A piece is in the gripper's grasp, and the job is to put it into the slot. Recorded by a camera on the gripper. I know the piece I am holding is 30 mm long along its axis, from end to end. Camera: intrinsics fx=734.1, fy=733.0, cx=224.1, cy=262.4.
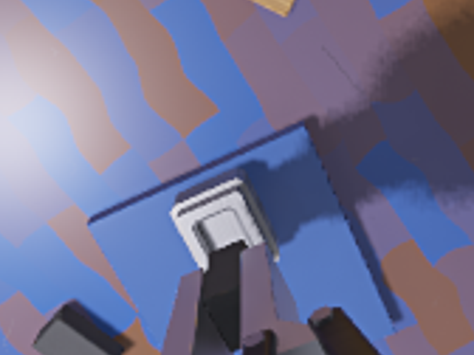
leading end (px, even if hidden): [238, 269]
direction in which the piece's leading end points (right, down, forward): [0.03, -0.44, 0.90]
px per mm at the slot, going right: 3.0
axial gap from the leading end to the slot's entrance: 23 mm
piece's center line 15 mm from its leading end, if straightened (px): [237, 293]
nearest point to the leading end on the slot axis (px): [223, 275]
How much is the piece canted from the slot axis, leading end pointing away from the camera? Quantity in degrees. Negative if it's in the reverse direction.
0
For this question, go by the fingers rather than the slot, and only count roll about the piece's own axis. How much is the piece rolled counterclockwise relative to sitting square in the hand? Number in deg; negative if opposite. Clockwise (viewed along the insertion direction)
0
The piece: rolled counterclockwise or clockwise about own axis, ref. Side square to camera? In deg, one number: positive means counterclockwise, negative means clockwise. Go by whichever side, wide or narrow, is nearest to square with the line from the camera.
27
